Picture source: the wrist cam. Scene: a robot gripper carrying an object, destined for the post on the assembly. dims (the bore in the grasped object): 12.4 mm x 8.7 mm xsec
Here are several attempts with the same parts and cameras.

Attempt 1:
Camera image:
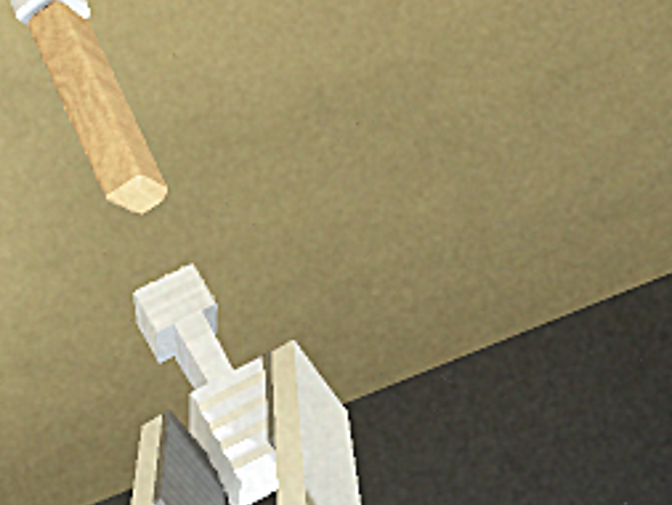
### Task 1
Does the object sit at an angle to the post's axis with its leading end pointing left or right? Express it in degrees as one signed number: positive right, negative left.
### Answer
-5.1

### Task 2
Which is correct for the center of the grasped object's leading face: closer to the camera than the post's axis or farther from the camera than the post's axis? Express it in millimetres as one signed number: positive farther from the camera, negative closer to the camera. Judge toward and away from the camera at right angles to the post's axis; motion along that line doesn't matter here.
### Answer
11.4

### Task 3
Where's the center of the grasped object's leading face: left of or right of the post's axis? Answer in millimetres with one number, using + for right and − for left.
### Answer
-3.1

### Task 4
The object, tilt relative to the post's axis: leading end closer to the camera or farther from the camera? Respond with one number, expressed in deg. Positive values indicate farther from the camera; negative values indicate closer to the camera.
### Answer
1.6

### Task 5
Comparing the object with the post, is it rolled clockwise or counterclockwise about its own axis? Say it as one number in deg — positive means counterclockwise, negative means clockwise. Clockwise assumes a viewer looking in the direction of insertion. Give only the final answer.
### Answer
-28.3

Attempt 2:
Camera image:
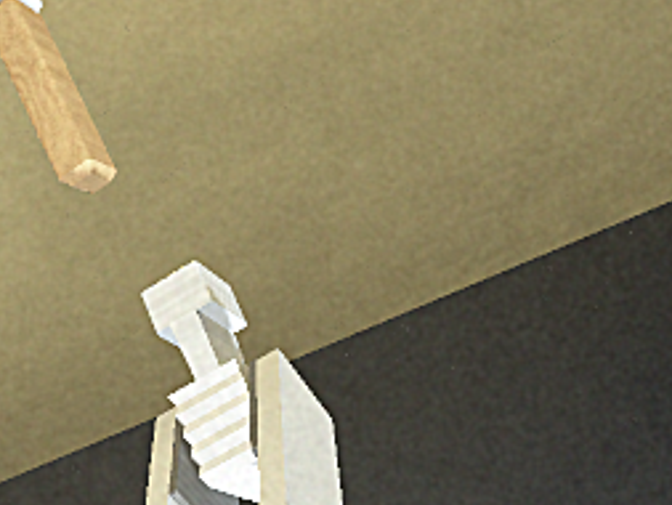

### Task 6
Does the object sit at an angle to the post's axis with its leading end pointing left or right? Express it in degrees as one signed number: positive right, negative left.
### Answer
3.0

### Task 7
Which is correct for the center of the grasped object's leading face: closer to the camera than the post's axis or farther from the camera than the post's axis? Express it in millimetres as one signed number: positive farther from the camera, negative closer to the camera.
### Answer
-3.1

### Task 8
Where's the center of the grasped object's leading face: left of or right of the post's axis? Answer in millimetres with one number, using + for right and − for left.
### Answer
7.2

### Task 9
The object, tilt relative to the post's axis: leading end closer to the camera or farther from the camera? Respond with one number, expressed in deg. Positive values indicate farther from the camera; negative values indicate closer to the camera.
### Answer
11.2

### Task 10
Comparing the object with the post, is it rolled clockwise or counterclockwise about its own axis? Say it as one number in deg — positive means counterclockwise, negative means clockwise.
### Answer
-2.7

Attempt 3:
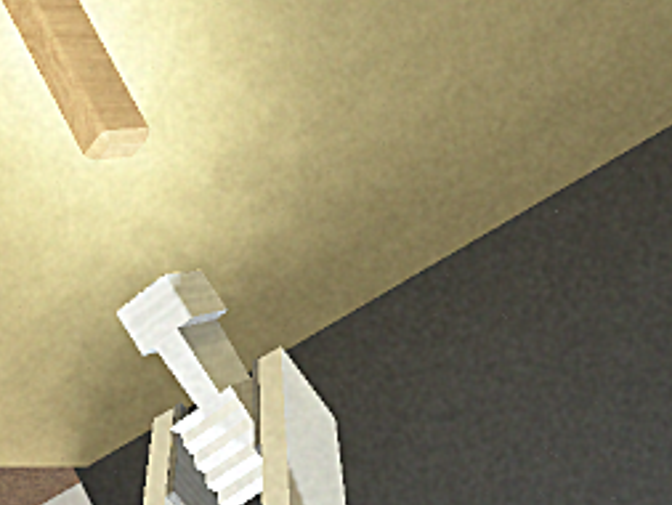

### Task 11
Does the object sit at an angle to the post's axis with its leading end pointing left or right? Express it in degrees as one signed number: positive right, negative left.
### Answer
-4.8

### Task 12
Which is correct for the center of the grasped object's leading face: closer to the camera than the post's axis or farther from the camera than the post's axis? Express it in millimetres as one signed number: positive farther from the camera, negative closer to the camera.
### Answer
3.1

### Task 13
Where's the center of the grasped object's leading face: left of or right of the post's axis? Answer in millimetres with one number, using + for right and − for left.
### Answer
-5.7

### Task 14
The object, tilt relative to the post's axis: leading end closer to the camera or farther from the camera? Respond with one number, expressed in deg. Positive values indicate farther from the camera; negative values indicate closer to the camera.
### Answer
-5.7

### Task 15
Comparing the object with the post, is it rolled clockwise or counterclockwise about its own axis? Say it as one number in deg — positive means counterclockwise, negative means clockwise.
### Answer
-21.3

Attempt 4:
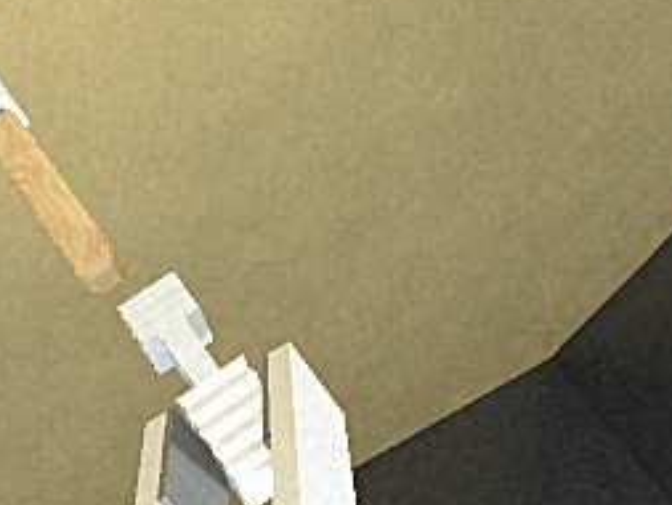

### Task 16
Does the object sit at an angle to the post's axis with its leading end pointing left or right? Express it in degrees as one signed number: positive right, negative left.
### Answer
0.2

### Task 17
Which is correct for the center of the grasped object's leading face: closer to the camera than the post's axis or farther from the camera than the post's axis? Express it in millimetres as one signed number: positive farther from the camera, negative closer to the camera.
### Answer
-0.9

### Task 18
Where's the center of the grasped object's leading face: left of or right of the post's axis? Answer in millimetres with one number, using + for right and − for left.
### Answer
4.0

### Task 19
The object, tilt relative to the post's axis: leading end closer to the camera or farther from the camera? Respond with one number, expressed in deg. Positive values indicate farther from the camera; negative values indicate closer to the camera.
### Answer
3.0

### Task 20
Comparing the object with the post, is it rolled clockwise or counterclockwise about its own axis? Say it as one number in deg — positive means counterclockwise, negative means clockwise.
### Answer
-6.3

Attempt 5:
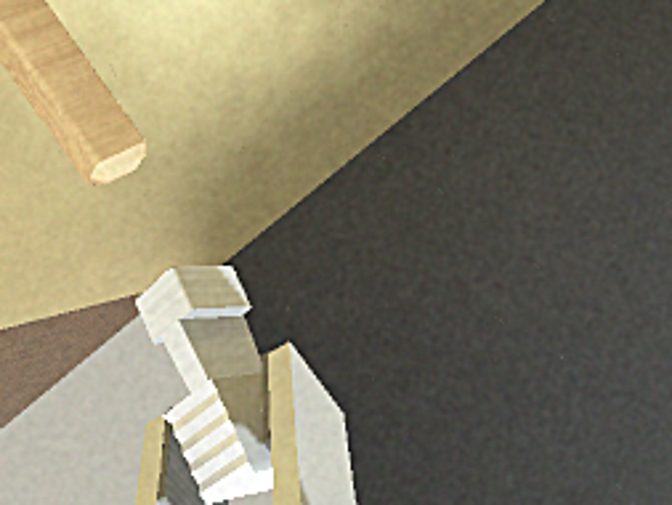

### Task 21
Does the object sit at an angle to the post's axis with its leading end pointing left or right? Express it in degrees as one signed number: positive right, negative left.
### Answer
10.0

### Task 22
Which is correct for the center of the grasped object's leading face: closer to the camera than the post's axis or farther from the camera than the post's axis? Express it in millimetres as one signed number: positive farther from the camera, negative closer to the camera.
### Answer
3.7

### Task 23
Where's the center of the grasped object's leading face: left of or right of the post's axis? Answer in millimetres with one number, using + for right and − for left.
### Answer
-2.6

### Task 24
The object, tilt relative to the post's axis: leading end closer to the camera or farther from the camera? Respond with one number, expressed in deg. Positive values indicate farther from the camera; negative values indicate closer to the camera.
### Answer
12.0

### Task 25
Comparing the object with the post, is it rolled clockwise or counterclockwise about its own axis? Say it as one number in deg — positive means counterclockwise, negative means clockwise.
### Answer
-21.1

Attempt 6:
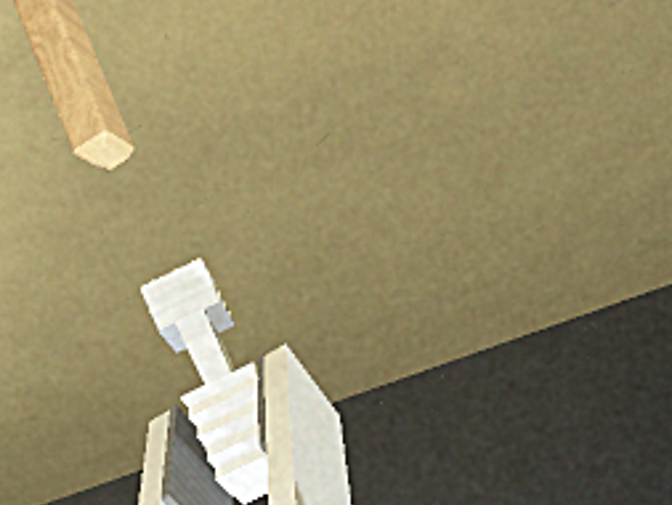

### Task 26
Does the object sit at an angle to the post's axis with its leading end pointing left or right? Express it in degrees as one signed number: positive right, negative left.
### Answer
-1.9

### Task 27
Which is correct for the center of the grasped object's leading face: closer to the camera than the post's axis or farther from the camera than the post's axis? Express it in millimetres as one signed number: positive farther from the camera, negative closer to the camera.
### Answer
2.9

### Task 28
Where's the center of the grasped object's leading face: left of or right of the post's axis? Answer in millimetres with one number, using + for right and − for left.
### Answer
3.2

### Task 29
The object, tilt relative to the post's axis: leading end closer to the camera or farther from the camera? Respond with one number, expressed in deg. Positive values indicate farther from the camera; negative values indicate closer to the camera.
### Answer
0.6

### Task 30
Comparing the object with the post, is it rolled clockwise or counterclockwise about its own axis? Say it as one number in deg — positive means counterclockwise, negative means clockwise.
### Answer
-15.5

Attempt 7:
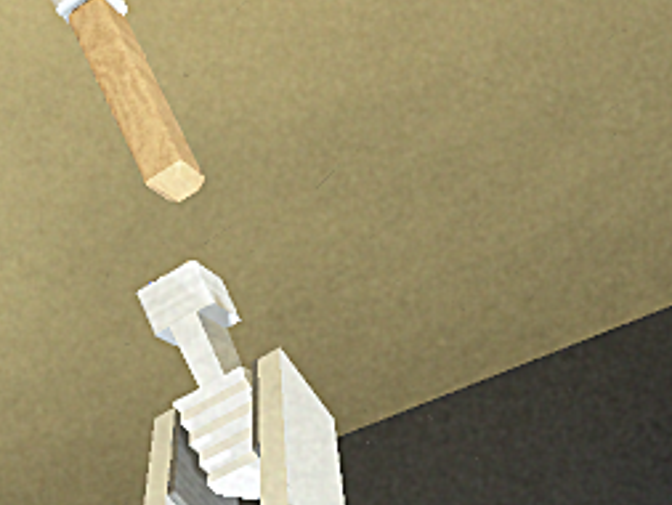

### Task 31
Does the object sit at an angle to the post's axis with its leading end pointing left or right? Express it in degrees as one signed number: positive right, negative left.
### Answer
0.6

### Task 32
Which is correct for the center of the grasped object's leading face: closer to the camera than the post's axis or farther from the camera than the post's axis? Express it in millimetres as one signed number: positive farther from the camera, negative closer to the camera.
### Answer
7.3

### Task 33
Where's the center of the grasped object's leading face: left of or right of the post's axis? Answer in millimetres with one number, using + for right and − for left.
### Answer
-7.3

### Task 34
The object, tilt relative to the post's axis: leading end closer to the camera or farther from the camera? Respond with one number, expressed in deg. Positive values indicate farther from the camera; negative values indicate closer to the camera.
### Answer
-0.8

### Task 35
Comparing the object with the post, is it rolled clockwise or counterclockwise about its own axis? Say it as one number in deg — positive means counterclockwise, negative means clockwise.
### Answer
-3.0

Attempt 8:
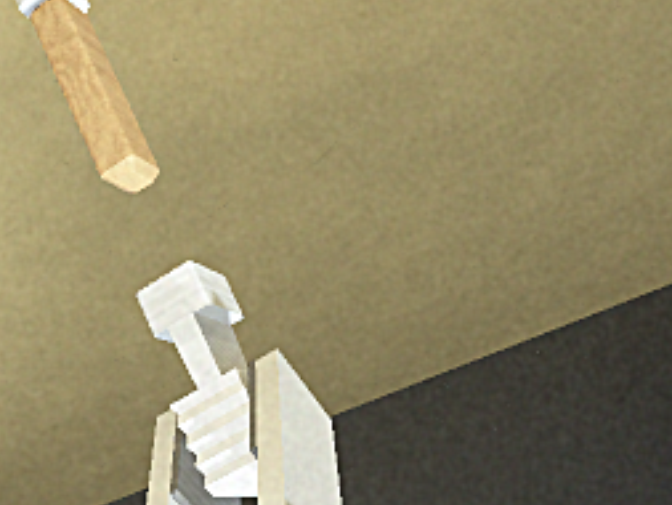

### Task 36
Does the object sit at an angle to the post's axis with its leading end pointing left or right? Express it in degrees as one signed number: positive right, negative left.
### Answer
0.0

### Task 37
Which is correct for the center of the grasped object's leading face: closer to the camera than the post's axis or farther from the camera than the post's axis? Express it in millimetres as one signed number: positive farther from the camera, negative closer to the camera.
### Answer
0.0

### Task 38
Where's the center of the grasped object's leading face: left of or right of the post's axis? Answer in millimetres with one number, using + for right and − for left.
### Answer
0.0

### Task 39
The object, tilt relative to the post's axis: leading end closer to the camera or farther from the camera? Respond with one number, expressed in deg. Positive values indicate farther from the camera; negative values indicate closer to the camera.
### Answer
0.0

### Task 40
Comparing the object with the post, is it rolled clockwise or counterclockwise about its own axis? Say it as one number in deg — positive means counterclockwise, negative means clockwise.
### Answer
0.0
